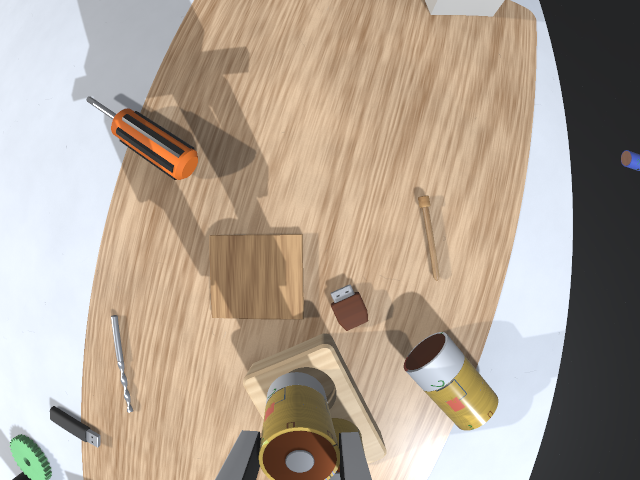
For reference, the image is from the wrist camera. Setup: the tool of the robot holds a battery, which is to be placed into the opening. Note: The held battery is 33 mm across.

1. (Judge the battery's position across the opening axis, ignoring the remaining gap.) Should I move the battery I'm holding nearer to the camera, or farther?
I should move it nearer.
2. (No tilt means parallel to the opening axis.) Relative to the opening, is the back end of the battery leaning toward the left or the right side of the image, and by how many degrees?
Toward the right side, 5 degrees
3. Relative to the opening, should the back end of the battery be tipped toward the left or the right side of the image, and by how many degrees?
Toward the left side, 5 degrees
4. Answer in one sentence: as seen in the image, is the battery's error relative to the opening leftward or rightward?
Its error is leftward.
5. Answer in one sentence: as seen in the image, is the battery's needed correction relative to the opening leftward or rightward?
Its needed correction is rightward.
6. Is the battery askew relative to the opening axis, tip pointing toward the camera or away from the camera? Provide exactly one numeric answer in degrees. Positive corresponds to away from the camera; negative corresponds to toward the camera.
1
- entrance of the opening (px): x=307, y=393
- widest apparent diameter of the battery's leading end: 58 px
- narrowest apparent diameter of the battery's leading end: 50 px
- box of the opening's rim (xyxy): [278, 367, 336, 418]
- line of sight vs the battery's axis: 26°
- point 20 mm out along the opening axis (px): x=305, y=409
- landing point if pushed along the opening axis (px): x=296, y=395
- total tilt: 5°
